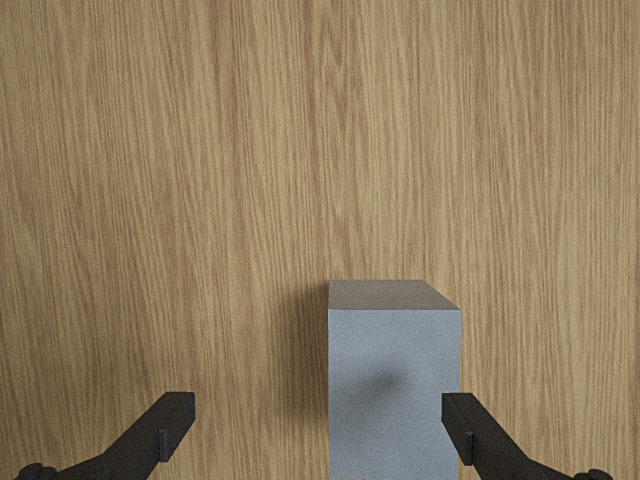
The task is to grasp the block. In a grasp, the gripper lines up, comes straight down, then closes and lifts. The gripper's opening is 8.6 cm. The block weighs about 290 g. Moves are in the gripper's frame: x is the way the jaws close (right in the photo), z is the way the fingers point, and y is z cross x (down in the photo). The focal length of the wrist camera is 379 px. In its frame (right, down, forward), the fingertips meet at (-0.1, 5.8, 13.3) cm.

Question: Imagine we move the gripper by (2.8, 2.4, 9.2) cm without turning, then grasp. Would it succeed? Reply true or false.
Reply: true

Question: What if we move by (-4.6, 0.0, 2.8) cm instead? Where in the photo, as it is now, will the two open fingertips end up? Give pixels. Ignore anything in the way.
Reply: (112, 371) and (312, 372)

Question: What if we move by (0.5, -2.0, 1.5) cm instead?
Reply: (219, 335) and (442, 334)

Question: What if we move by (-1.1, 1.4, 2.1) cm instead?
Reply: (189, 412) and (398, 413)

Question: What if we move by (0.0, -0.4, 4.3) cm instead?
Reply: (228, 350) and (414, 350)

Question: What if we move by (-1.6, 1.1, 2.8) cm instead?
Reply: (184, 395) and (384, 396)

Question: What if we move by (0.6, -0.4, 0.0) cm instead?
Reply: (211, 394) and (458, 395)
